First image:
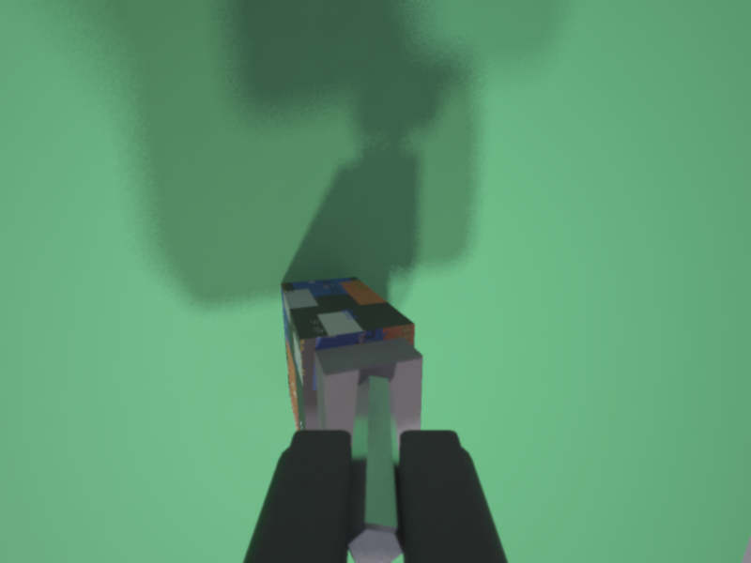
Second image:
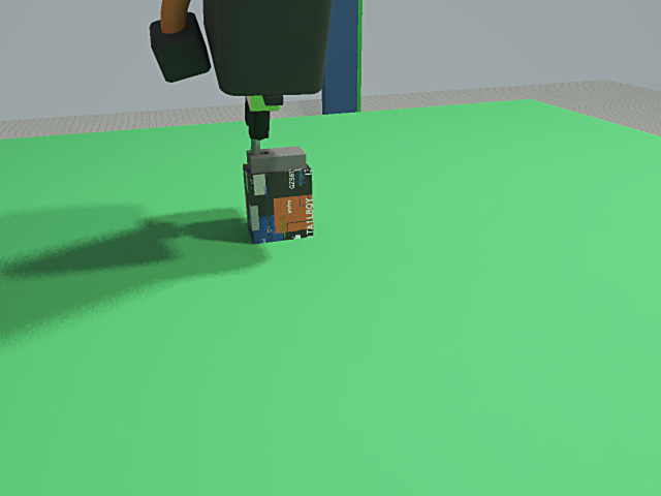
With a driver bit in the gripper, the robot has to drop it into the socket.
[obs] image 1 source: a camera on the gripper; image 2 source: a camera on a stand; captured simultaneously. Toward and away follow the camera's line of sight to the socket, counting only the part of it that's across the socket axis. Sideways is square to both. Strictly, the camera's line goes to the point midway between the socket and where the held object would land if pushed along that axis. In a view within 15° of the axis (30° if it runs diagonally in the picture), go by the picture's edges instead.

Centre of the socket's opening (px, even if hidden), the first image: (373, 410)
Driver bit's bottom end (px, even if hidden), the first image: (375, 389)
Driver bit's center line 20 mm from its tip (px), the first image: (375, 468)
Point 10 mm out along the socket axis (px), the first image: (391, 441)
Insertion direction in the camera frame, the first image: [-0.33, -0.23, 0.91]
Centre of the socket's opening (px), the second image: (263, 153)
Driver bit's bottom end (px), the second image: (255, 152)
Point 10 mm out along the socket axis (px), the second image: (262, 138)
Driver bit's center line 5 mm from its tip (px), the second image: (255, 146)
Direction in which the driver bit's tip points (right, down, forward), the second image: [-0.12, 0.72, 0.69]
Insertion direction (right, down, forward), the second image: [0.01, 0.90, 0.43]
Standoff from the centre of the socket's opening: 1.2 mm
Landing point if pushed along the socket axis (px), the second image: (255, 153)
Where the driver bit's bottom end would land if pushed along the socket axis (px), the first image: (373, 386)
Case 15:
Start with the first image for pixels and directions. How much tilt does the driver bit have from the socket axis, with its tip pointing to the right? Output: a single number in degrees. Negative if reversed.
18
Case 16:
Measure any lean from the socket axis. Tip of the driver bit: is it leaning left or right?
Right.
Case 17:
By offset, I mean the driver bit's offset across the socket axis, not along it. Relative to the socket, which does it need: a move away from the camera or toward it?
away
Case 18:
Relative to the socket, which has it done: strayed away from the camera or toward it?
toward
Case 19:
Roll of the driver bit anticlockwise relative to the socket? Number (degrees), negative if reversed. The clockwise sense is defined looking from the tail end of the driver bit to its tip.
18
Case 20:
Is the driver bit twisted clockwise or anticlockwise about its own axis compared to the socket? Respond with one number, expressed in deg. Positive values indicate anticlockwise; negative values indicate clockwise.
18
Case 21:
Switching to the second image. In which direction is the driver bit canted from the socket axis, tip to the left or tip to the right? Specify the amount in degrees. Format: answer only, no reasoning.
5° left
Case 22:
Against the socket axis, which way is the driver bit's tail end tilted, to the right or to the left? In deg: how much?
5° right
